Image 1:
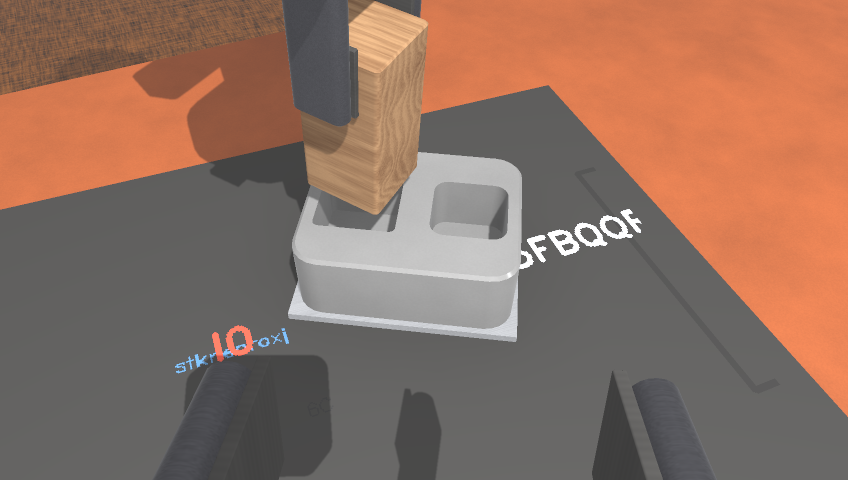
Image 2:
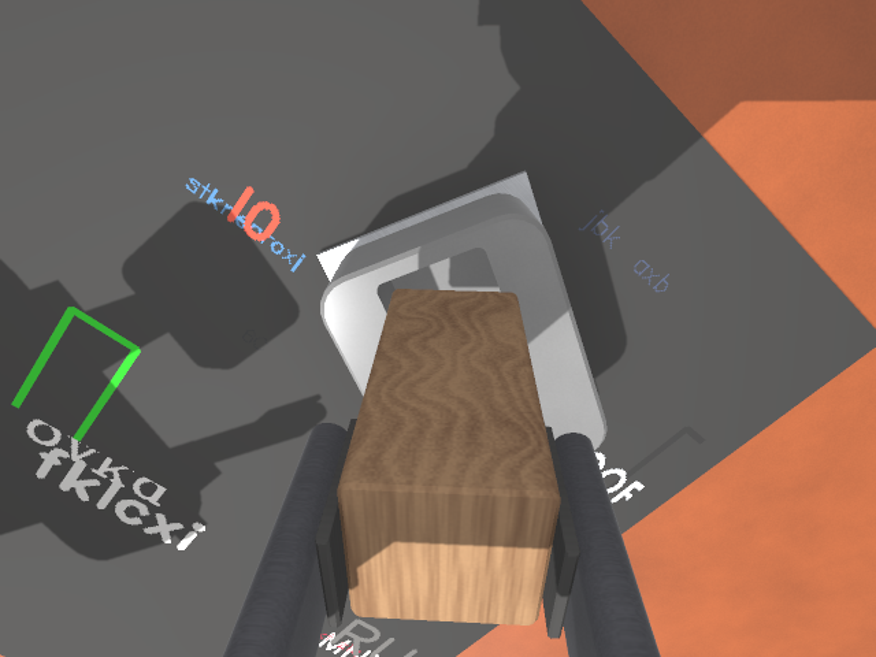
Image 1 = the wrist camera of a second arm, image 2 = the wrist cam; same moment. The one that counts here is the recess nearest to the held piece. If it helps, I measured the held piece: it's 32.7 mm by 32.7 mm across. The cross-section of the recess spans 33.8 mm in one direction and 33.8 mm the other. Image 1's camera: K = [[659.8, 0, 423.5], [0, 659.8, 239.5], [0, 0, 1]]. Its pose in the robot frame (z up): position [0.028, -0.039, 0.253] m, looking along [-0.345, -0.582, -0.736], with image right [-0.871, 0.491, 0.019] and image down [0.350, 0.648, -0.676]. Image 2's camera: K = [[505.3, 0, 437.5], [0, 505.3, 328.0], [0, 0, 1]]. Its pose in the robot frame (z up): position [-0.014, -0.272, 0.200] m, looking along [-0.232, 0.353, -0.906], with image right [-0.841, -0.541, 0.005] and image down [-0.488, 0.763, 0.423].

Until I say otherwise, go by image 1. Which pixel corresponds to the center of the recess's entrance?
[359, 199]
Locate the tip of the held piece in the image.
[363, 174]
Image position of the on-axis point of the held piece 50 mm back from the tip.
[362, 73]
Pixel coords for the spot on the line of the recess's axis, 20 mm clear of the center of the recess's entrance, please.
[357, 162]
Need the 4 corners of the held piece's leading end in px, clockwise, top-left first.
[351, 137], [416, 165], [376, 215], [308, 183]
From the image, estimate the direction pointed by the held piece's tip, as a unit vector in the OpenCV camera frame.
[-0.07, 0.61, 0.79]
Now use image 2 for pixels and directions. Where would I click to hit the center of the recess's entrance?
[448, 316]
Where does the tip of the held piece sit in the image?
[453, 343]
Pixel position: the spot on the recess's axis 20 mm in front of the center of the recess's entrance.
[450, 346]
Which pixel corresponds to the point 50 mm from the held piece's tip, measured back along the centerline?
[448, 479]
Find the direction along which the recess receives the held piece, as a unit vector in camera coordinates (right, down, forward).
[0.00, -0.42, 0.91]
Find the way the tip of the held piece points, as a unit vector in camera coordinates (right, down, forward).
[0.04, -0.49, 0.87]
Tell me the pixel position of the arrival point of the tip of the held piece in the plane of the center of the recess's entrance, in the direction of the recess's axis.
[451, 322]
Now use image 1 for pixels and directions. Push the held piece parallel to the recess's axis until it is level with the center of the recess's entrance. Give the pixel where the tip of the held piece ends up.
[364, 199]
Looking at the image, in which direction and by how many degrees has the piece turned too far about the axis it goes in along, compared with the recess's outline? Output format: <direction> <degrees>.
clockwise 22.4
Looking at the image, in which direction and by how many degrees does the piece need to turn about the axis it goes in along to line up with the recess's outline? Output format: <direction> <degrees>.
counterclockwise 22.4
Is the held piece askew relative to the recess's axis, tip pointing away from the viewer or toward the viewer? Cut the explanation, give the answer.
away
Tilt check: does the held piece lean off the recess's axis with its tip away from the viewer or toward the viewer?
away
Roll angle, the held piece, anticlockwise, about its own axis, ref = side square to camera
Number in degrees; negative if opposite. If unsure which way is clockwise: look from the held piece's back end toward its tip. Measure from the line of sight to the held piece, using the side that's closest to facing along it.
-32.6
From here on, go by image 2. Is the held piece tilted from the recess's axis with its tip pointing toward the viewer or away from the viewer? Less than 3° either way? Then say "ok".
toward
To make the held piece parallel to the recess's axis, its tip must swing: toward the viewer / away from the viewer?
away
